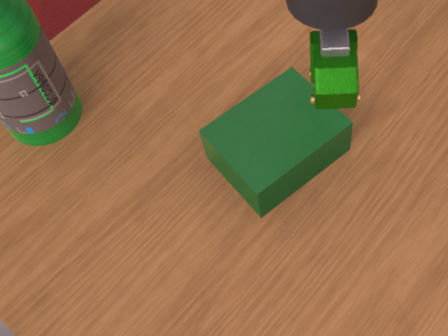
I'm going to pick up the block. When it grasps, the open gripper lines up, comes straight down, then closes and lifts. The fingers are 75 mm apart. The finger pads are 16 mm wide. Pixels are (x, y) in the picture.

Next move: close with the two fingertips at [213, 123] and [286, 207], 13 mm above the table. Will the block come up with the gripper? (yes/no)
yes
